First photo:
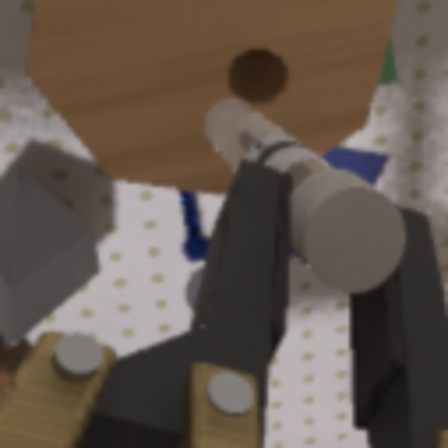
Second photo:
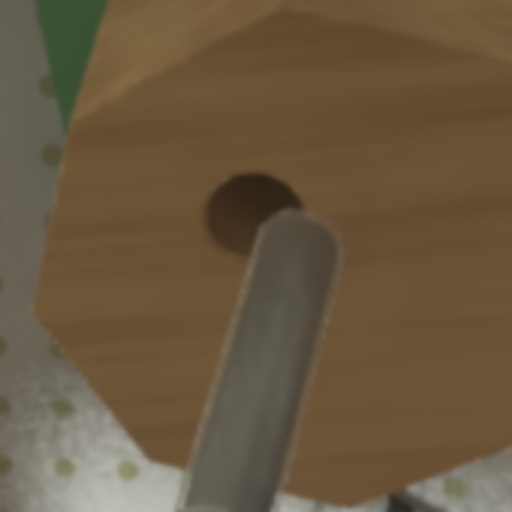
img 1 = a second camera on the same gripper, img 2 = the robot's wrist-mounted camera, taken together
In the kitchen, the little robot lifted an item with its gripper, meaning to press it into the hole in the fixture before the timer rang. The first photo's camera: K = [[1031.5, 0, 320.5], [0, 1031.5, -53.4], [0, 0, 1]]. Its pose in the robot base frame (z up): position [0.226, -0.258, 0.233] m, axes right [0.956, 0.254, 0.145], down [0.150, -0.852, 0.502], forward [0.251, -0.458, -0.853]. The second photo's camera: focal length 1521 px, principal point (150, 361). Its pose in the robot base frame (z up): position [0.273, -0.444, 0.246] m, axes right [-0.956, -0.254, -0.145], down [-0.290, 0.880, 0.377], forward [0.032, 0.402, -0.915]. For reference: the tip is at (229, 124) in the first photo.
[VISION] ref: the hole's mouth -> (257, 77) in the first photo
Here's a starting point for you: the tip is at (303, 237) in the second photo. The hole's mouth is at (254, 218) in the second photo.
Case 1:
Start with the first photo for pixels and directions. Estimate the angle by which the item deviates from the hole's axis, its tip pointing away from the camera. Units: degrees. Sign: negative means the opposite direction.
+16
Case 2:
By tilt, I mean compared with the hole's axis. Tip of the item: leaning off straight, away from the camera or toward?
Away
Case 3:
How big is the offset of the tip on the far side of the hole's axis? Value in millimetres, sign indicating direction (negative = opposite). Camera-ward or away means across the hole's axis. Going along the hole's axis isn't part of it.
+4.4
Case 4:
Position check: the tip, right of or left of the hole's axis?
left
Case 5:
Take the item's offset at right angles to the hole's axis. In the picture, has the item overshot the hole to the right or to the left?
It has overshot to the left.
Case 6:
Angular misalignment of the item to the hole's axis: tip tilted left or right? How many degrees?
10° left
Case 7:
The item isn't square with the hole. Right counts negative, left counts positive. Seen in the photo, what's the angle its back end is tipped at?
-10°
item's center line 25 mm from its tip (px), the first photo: (254, 147)
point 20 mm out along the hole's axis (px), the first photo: (262, 119)
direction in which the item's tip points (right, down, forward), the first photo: [-0.26, 0.00, 0.97]
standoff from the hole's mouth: 11.6 mm
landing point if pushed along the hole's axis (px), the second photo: (305, 189)
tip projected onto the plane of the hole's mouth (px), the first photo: (228, 99)
